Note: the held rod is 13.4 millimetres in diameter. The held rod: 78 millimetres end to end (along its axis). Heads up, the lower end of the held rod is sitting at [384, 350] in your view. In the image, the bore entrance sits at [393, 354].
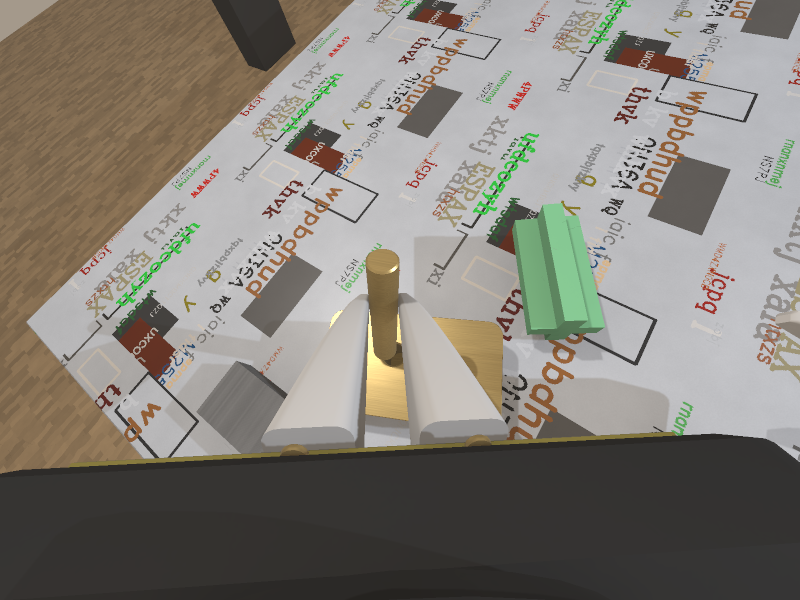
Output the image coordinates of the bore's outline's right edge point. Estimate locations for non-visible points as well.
[405, 353]
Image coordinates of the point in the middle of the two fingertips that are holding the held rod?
[383, 298]
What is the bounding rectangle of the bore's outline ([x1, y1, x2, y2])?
[382, 343, 405, 365]
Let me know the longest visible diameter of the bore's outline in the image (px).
23 px
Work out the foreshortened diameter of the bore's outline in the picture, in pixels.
22 px
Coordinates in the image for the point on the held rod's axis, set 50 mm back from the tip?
[383, 301]
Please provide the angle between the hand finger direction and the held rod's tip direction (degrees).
63 deg
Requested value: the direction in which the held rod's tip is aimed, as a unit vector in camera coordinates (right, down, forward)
[-0.03, 0.58, 0.81]
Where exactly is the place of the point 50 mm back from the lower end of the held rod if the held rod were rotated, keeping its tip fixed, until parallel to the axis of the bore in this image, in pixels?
[362, 324]
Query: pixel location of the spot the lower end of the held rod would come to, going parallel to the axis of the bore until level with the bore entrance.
[386, 351]
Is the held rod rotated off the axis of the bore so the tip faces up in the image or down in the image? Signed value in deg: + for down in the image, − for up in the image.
13
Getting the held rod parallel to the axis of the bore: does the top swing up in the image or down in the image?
down
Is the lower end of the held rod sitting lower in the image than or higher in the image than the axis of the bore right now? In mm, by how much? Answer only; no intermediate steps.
higher, 2 mm
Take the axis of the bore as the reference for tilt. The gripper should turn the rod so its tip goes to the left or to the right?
So the tip goes to the right.
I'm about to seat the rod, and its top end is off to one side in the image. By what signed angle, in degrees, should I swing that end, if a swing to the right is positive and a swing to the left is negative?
-10°
